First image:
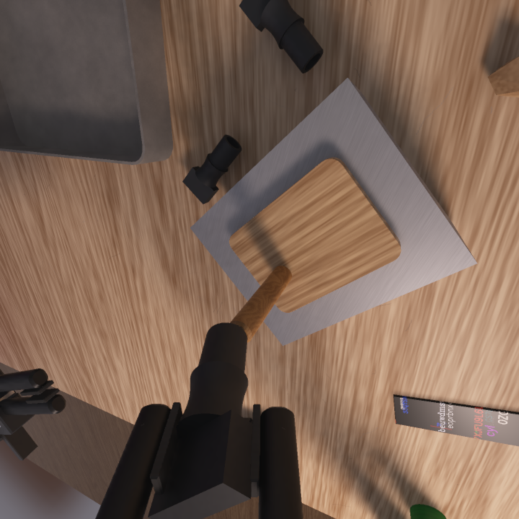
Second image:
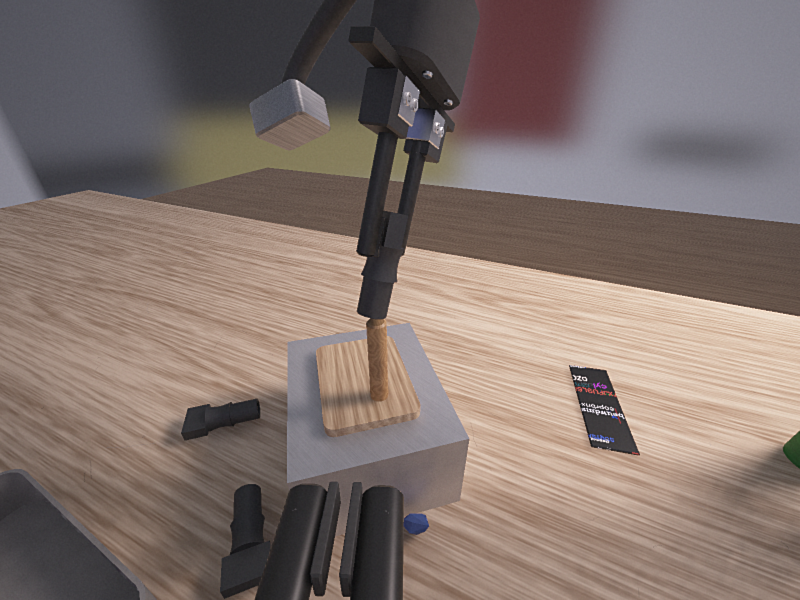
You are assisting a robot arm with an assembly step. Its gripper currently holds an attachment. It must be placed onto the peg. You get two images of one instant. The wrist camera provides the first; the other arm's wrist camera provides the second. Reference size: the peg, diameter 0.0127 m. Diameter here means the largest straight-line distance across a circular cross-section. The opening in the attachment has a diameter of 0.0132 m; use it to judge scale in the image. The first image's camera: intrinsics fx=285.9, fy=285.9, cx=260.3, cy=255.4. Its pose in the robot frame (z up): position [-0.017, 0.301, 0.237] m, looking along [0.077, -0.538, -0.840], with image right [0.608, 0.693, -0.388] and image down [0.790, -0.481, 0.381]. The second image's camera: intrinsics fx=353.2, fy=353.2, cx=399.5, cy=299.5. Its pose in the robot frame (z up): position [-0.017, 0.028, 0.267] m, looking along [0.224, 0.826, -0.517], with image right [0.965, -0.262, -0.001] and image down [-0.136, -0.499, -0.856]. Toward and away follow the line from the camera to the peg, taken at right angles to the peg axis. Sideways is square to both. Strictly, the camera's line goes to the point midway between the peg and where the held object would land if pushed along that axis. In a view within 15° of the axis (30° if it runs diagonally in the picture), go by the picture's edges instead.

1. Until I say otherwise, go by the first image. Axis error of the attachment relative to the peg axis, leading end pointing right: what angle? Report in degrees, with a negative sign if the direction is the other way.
-20
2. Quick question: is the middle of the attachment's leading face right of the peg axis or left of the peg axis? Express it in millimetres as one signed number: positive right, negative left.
-3
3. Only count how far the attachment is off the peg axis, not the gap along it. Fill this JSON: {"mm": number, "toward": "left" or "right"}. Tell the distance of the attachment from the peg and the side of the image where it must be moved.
{"mm": 3, "toward": "right"}
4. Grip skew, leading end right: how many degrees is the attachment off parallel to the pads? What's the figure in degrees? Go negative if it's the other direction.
0
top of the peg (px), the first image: (238, 333)
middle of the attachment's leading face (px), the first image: (226, 338)
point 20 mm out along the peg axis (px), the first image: (216, 363)
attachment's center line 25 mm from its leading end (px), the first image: (218, 386)
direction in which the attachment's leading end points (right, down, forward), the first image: [0.02, -0.46, 0.89]
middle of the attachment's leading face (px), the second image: (371, 314)
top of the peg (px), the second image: (376, 321)
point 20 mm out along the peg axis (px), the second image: (375, 293)
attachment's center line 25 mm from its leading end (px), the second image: (379, 274)
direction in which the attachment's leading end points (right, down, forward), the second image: [-0.21, 0.95, 0.22]
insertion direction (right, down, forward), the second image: [0.00, 0.86, 0.52]
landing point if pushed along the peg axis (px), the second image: (371, 322)
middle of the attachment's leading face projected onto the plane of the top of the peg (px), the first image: (233, 329)
